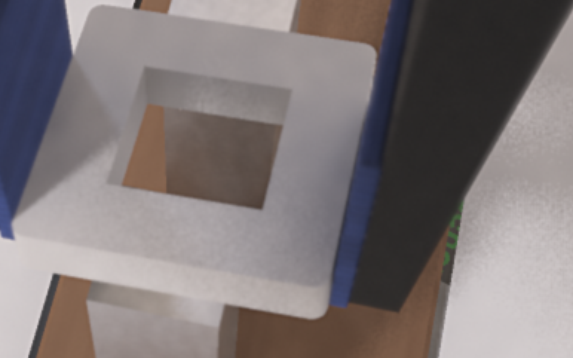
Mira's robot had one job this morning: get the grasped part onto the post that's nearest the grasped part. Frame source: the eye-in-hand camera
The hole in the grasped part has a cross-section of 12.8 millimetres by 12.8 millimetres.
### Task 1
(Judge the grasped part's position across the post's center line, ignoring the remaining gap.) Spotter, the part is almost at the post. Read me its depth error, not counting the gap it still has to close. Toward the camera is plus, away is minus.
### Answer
-3.3 mm
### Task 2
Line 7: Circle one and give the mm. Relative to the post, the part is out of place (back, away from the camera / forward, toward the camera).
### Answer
Back, away from the camera, 3.3 mm
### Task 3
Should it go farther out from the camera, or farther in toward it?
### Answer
Farther in toward the camera, 3.3 mm.
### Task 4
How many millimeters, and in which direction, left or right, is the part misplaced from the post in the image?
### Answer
3.1 mm, right
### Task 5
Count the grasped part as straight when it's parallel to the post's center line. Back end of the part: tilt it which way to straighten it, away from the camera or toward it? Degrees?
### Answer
Toward the camera, 8°
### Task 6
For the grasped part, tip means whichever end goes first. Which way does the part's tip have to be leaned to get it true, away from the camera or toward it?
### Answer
Away
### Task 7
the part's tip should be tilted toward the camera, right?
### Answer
no
